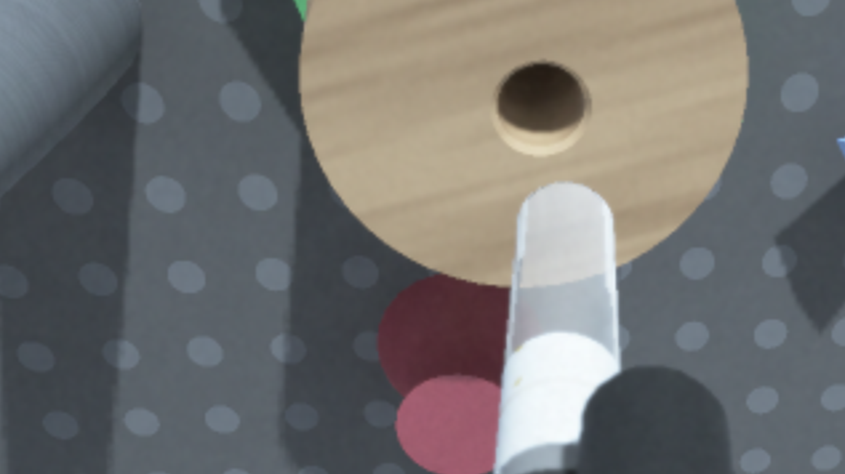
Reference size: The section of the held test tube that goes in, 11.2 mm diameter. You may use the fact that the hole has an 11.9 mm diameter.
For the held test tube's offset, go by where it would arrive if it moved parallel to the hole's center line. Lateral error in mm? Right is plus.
0.7 mm
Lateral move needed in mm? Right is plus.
-0.7 mm
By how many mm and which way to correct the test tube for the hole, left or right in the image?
0.7 mm left
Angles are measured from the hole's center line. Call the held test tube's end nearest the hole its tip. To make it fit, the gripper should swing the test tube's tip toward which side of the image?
Left
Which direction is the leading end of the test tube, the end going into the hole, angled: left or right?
right
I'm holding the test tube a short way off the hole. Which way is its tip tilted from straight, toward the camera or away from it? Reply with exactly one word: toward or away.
away
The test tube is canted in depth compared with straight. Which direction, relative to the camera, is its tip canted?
Away from the camera
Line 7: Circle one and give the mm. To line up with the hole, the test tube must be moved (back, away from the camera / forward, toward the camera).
Back, away from the camera, 1.5 mm
